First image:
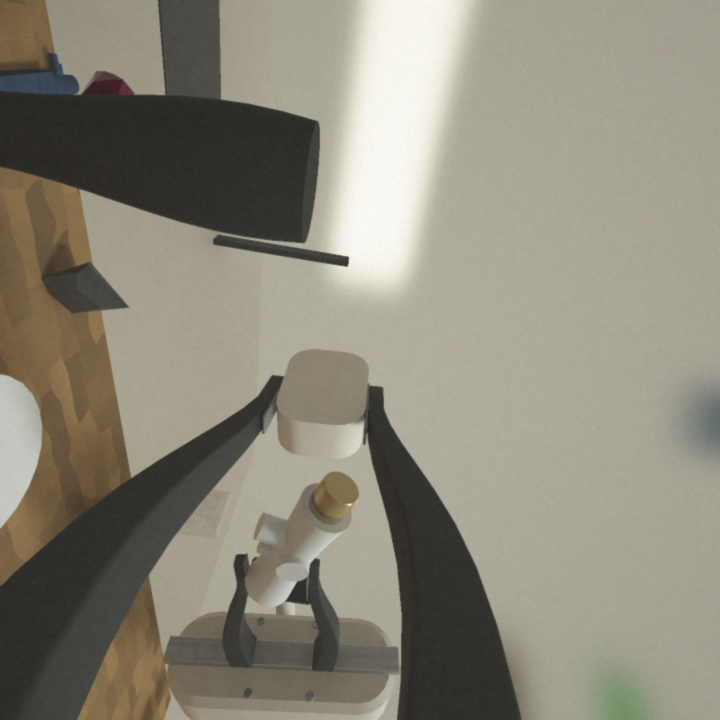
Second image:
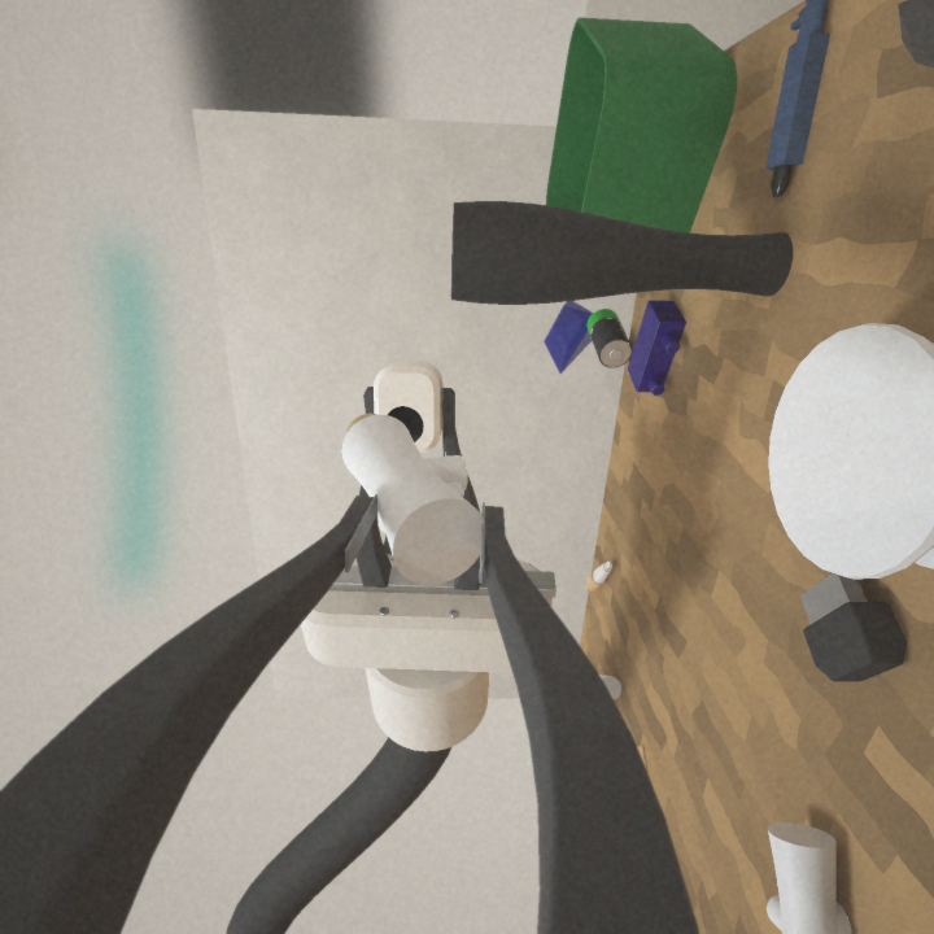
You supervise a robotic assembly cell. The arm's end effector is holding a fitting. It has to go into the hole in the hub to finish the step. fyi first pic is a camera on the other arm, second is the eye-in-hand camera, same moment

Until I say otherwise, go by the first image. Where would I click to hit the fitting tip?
(342, 487)

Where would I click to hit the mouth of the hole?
(324, 433)

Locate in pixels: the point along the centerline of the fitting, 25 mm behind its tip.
(312, 525)

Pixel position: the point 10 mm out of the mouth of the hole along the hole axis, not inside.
(323, 455)

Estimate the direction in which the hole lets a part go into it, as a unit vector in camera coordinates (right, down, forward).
[0.08, -0.78, -0.62]

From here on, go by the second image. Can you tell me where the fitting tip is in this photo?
(368, 434)

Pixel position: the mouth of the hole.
(403, 425)

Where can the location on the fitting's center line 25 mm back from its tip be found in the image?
(388, 464)

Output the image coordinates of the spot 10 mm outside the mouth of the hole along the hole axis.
(400, 432)

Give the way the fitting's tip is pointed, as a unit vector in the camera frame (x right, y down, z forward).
[-0.37, -0.41, 0.83]

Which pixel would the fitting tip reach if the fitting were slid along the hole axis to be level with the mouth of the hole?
(385, 413)

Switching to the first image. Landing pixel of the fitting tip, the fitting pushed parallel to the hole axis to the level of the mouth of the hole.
(347, 425)

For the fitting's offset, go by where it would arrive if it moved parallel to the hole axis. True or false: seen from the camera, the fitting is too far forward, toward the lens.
False

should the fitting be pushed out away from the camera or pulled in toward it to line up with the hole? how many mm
pulled in toward the camera, 4 mm

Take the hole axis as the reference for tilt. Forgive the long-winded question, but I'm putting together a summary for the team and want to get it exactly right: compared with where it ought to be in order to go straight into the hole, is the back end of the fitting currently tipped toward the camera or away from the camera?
Toward

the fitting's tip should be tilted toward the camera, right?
yes

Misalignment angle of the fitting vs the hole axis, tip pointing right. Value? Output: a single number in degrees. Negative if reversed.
25

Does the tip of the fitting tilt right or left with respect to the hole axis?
right
